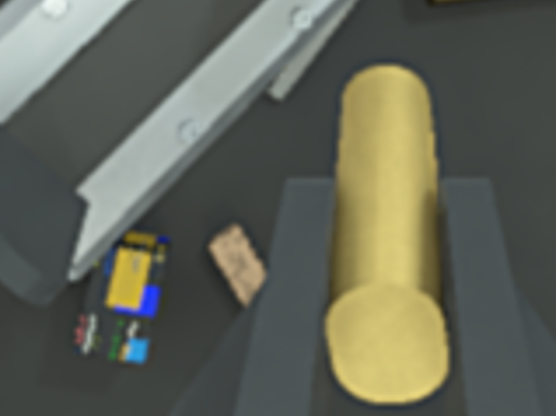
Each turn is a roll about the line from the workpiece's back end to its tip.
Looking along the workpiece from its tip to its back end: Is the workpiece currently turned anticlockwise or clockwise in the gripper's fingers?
Clockwise
